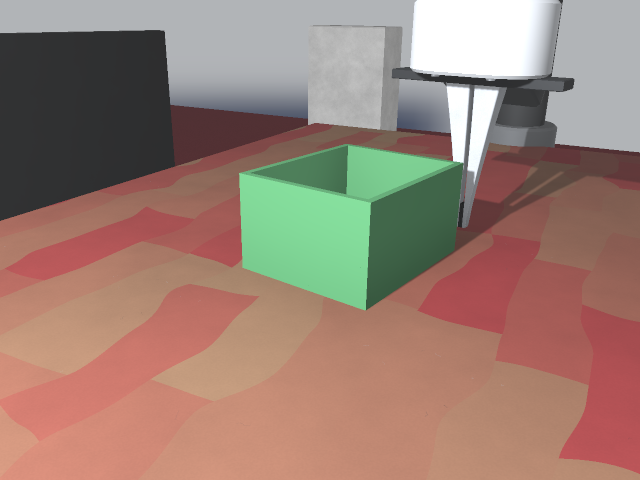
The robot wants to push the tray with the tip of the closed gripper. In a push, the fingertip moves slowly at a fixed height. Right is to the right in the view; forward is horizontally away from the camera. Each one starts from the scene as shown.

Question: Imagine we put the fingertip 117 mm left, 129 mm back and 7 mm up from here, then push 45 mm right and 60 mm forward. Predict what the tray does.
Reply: It slides, and turns counterclockwise by about 5° (seen from above).

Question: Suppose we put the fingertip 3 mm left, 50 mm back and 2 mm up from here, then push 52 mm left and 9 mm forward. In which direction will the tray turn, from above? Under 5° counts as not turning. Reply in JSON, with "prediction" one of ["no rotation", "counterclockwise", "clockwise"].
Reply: {"prediction": "no rotation"}

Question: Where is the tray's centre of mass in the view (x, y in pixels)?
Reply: [354, 223]

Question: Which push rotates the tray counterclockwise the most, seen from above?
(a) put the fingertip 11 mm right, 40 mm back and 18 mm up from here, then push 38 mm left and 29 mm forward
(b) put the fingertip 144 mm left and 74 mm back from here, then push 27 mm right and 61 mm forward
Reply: (a)

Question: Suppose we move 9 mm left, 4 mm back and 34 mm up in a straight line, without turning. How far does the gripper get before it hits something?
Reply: All the way

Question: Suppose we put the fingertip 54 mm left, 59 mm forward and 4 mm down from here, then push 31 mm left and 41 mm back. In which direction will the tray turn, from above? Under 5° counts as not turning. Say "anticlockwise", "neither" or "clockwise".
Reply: anticlockwise

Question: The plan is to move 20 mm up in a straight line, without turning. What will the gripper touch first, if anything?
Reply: Nothing

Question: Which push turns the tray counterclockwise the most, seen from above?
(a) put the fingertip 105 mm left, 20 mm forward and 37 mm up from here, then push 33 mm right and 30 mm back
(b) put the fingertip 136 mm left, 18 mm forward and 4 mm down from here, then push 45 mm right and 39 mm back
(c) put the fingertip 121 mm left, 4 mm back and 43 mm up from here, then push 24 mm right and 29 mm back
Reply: (c)
